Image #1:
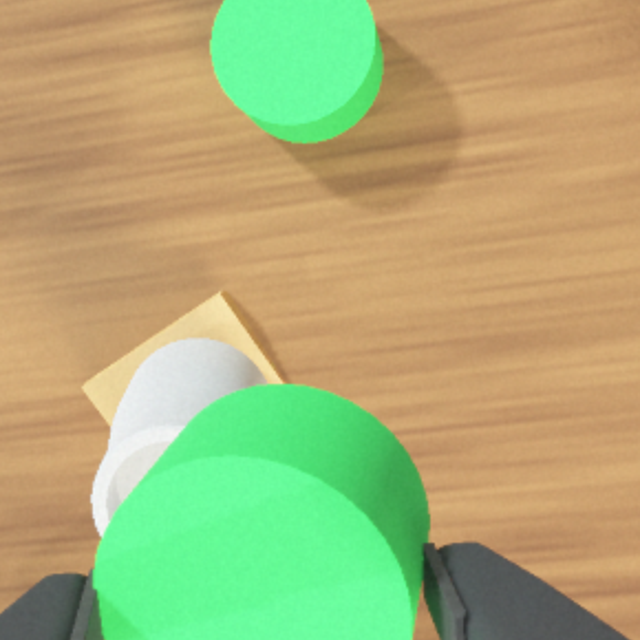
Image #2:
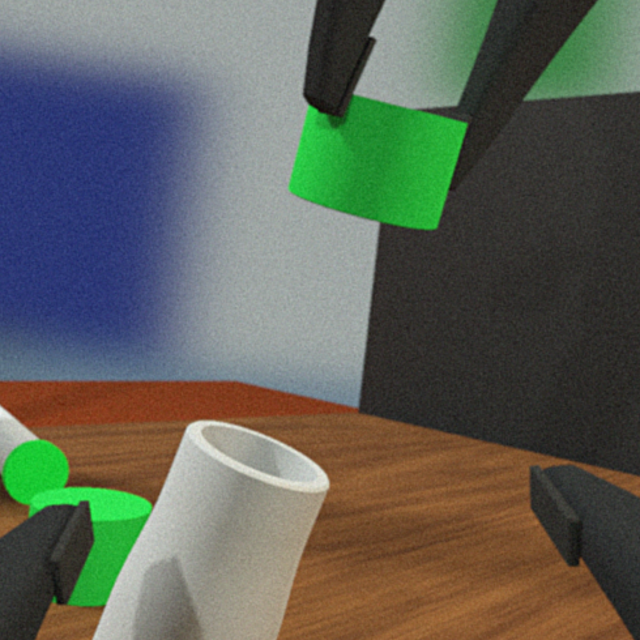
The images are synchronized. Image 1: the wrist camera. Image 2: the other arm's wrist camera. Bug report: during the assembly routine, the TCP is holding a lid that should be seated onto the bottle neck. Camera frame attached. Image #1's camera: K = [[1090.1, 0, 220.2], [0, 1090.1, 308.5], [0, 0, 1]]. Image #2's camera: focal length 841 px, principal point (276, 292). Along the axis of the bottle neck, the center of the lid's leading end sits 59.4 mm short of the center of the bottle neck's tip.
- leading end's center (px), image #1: (291, 513)
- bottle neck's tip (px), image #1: (174, 506)
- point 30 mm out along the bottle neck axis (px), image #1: (156, 573)
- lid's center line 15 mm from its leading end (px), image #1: (267, 563)
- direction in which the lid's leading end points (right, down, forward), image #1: [0.26, -0.25, 0.93]
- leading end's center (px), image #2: (361, 208)
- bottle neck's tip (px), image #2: (259, 452)
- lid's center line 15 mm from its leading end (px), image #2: (377, 150)
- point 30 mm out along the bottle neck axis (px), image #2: (310, 326)
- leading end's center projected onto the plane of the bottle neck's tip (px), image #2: (275, 422)
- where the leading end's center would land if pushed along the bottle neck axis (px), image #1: (290, 391)
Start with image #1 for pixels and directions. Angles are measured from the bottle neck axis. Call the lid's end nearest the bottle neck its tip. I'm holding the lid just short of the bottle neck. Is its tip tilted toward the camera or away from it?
Toward the camera.
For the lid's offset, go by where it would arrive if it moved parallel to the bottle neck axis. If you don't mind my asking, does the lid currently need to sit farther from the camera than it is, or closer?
farther
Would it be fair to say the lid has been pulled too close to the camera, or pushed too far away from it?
pulled
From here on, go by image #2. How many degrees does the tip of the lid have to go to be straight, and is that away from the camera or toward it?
10°, toward the camera
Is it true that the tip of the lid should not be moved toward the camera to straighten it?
No
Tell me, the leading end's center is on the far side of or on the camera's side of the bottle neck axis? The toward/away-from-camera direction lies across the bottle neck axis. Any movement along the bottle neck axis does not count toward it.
far side
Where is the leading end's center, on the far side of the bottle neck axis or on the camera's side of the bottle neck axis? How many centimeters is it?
3.35 cm to the far side
